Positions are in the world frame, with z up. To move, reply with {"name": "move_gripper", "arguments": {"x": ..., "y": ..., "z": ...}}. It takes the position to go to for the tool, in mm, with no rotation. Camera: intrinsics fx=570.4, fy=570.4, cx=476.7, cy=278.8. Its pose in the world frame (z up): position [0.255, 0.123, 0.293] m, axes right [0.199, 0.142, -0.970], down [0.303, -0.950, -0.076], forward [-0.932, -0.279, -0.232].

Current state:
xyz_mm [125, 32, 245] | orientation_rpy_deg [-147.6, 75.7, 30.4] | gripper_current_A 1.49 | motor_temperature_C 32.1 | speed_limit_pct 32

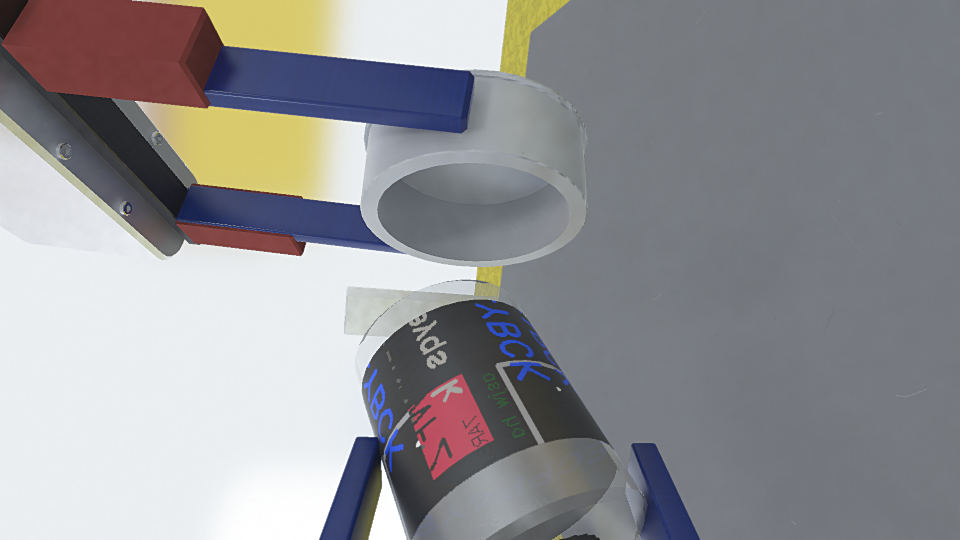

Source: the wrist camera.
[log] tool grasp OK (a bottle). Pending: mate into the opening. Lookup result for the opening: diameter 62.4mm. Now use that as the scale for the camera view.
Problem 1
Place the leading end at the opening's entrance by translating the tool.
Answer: {"name": "move_gripper", "arguments": {"x": 114, "y": 72, "z": 237}}
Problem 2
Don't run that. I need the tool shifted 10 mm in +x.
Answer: {"name": "move_gripper", "arguments": {"x": 135, "y": 32, "z": 245}}
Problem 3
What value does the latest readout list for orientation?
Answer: [-147.6, 75.7, 30.4]
